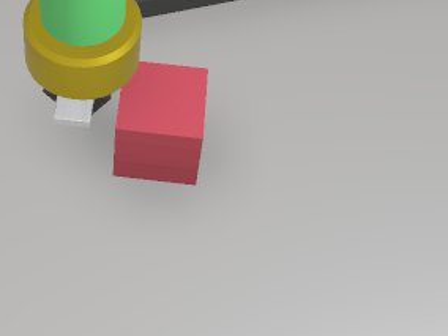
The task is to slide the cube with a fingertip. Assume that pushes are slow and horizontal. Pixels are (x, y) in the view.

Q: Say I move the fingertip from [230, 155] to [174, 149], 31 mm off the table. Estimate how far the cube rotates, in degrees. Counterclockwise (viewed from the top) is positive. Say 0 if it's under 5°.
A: -20
